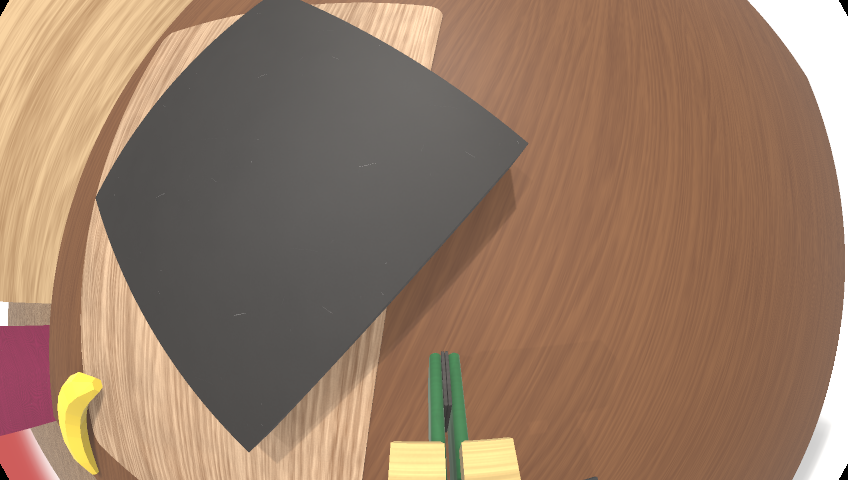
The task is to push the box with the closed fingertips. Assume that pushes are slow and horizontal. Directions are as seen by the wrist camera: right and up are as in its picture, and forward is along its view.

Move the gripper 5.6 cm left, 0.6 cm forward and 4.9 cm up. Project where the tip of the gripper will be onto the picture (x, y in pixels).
[305, 243]

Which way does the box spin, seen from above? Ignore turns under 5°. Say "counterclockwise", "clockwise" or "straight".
straight
